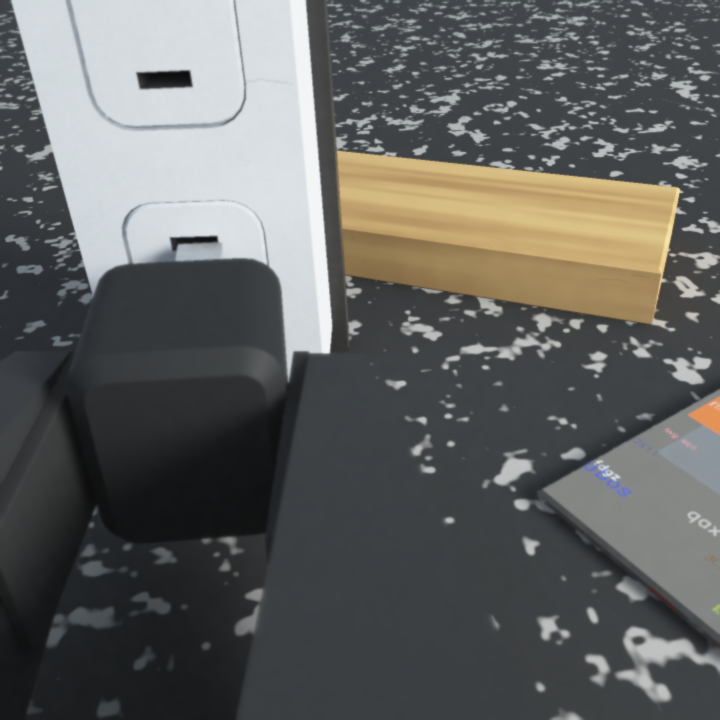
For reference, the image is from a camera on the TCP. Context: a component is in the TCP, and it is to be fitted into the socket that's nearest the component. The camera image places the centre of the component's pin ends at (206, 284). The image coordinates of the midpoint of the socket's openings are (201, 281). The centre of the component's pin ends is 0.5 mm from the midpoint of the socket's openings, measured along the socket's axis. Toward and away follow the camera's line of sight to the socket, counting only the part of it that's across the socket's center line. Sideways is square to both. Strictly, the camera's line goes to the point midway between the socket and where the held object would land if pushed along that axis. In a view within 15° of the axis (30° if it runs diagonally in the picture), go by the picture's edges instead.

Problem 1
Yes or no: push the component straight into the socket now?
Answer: No. Swing the component's back end 6° left and 3° farther from the camera, pivoting on its tip. Turn it 2° counterclockwise, as seen from its back end. Shift the component 0.1 cm left. Then guide it straight in.

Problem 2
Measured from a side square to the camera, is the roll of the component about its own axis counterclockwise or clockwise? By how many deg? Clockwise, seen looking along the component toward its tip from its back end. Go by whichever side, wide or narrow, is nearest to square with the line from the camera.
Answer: 12° counterclockwise

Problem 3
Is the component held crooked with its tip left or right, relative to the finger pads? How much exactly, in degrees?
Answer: 7° left

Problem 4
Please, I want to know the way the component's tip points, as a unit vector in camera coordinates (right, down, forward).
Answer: [-0.10, -0.58, 0.81]

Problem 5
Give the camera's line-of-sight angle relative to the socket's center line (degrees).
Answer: 32

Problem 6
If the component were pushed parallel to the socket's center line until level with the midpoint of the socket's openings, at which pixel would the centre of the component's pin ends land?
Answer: (206, 283)
